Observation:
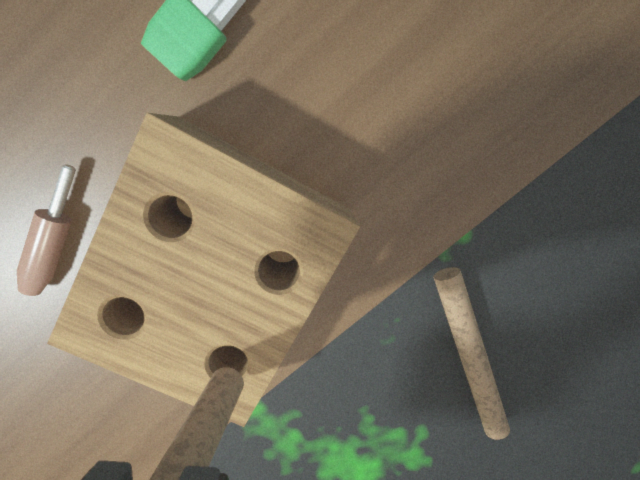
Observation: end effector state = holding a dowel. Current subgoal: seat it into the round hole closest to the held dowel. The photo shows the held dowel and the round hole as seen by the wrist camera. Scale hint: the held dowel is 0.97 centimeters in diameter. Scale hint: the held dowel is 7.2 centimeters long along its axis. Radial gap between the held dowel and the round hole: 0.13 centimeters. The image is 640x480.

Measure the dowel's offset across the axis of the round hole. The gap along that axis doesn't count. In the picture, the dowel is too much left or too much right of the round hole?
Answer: Too much right

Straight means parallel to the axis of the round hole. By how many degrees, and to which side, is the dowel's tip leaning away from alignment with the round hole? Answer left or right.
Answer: 7 degrees, right
